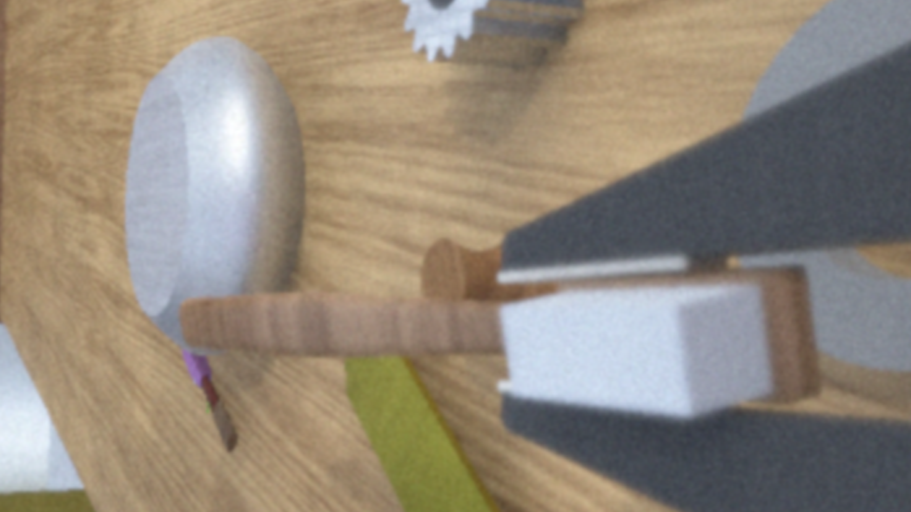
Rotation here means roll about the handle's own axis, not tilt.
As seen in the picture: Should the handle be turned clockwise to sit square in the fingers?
yes
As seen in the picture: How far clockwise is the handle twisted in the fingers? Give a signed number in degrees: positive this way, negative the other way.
-11
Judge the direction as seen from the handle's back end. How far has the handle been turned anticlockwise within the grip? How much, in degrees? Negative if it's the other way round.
11
